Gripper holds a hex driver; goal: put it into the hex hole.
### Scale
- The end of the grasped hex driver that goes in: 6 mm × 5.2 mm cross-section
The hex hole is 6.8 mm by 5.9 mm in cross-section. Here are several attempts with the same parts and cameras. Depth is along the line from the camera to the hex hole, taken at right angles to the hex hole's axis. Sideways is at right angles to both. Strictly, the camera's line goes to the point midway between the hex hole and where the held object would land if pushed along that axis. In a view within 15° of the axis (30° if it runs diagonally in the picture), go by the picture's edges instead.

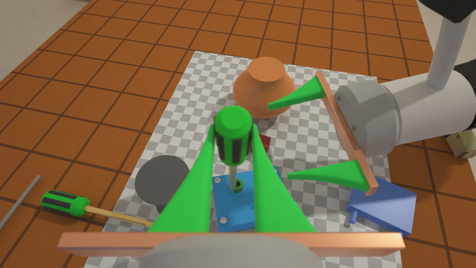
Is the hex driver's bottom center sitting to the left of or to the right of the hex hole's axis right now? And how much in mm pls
4.4 mm left

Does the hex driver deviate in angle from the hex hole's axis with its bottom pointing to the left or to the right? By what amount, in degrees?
1° left

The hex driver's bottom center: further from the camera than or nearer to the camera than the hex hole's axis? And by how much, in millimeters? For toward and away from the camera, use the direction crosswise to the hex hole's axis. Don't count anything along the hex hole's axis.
5.4 mm nearer

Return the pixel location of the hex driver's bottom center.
(232, 188)

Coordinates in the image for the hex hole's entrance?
(237, 183)

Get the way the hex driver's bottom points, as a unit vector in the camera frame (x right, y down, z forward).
[-0.02, 0.47, 0.88]

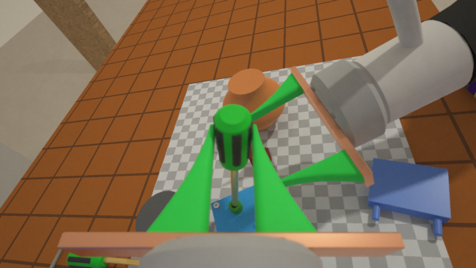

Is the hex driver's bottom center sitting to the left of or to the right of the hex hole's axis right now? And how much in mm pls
1.2 mm right

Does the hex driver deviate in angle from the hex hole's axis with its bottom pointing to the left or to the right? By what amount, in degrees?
17° left

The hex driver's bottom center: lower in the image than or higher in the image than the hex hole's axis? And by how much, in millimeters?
0.4 mm higher

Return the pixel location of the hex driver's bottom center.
(235, 203)

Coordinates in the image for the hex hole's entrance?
(234, 204)

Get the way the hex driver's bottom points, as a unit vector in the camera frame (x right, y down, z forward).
[0.00, 0.58, 0.82]

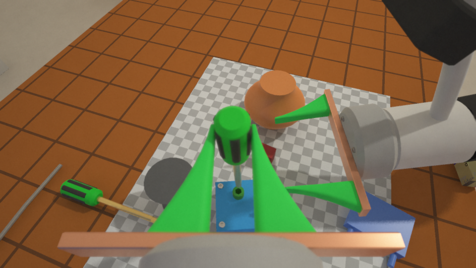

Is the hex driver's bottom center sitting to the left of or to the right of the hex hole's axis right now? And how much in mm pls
0.3 mm right

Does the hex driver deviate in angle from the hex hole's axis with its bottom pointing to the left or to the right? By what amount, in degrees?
2° right

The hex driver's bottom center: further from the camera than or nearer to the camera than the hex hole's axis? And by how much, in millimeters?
2.1 mm nearer

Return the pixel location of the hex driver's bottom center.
(238, 184)

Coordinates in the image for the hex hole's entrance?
(238, 191)

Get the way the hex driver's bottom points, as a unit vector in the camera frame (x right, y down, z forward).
[0.03, 0.44, 0.90]

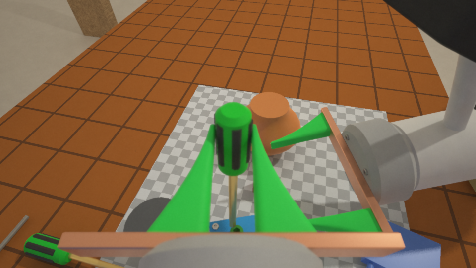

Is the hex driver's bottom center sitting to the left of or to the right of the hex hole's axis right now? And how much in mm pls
3.2 mm left

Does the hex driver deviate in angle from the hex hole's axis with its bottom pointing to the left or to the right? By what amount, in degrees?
2° left

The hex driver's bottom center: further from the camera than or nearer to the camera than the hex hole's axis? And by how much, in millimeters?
3.6 mm further

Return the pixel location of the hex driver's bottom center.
(232, 224)

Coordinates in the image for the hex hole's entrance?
(236, 231)

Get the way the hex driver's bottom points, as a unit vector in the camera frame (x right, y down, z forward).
[-0.02, 0.71, 0.70]

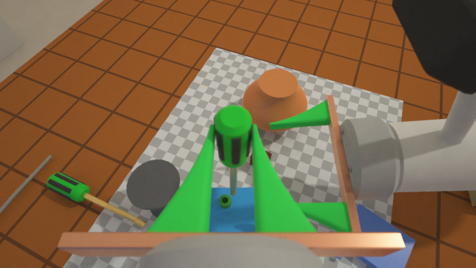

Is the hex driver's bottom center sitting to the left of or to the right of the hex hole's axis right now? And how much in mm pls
8.4 mm right

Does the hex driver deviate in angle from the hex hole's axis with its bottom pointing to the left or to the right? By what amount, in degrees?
1° left

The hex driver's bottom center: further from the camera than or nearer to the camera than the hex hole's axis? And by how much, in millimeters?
2.2 mm further

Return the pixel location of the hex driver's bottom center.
(233, 193)

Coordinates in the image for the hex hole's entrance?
(225, 200)

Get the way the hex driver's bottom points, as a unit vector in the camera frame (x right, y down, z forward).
[-0.02, 0.50, 0.86]

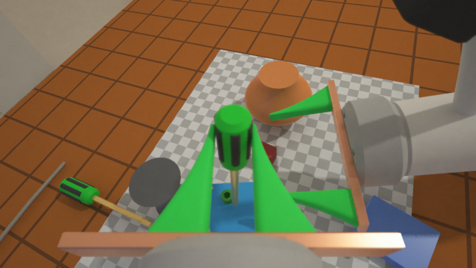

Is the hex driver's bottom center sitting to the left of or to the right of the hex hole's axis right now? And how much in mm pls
4.2 mm right

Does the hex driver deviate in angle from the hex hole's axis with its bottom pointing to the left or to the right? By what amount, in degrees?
6° left

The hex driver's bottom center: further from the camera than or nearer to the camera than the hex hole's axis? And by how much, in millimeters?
10.3 mm nearer

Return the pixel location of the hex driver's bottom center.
(235, 203)

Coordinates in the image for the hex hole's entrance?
(226, 195)

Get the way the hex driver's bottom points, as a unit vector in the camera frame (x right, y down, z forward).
[0.00, 0.58, 0.82]

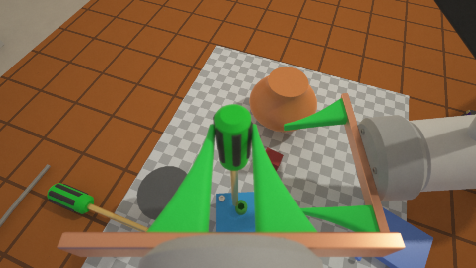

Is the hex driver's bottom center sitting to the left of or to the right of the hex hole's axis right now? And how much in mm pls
5.6 mm left

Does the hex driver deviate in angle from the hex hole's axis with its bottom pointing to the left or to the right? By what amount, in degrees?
1° right

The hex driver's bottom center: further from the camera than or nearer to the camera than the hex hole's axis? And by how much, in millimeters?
1.2 mm further

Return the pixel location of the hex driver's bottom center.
(235, 203)

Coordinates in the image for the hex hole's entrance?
(241, 206)

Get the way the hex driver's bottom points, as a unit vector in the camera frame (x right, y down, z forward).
[0.00, 0.58, 0.82]

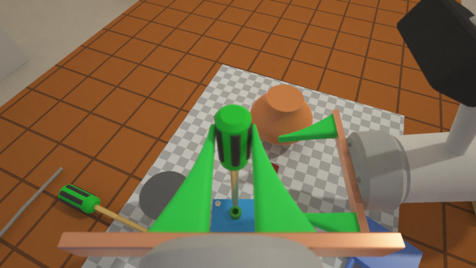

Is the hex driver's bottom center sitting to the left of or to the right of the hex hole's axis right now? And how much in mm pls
0.0 mm

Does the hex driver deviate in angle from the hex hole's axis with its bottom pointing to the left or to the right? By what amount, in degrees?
0°

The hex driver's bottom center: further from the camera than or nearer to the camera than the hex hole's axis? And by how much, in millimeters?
0.0 mm

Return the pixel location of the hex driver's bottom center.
(235, 203)

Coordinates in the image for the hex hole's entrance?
(235, 211)

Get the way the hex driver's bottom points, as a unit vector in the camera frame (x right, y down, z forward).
[0.00, 0.58, 0.82]
